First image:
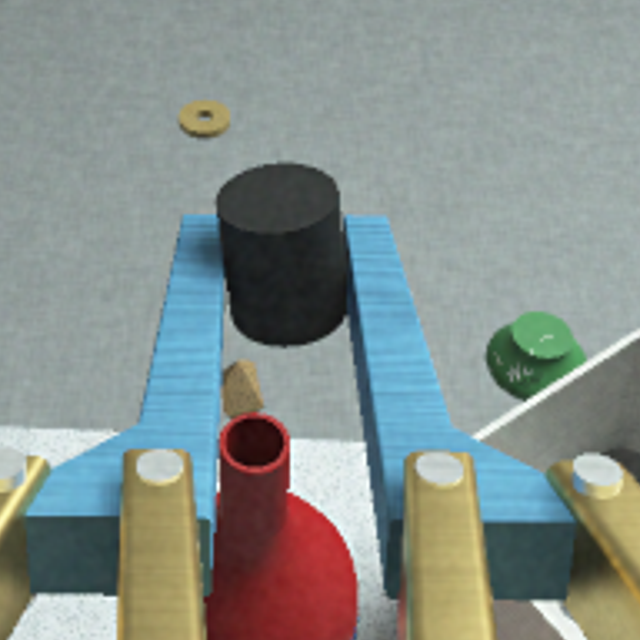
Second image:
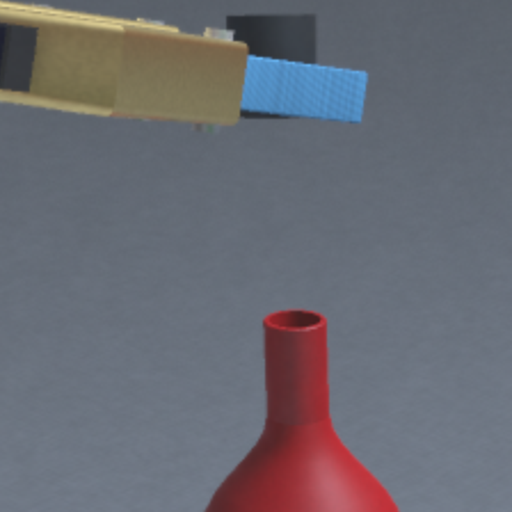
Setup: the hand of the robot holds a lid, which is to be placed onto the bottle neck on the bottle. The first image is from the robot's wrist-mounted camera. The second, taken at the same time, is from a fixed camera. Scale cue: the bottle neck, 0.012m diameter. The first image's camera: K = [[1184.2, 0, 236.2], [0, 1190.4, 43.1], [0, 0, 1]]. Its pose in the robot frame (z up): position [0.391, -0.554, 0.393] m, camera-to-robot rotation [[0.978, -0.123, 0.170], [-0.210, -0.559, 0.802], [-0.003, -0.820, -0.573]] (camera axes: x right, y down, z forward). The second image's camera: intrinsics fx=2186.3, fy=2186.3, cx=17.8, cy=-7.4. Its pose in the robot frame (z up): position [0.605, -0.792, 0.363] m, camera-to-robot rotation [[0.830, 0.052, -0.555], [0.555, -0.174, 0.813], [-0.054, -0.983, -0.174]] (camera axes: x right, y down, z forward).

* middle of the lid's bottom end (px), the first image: (289, 309)
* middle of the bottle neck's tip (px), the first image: (254, 441)
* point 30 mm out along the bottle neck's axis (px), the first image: (255, 317)
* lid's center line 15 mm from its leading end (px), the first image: (279, 219)
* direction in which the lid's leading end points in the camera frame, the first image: [0.11, 0.89, 0.44]
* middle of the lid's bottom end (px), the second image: (272, 116)
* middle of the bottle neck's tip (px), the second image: (294, 319)
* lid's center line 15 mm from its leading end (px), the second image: (271, 34)
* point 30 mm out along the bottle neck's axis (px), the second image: (289, 167)
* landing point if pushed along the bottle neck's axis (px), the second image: (280, 337)
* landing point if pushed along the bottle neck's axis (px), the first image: (283, 494)
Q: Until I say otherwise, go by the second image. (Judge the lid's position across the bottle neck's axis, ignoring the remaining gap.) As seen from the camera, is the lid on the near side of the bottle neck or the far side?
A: near
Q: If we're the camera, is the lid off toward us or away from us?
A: toward us
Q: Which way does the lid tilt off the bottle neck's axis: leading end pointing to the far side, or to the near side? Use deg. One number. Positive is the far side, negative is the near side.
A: -11
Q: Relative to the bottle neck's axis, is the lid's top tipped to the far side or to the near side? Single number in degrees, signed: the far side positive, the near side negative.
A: 11
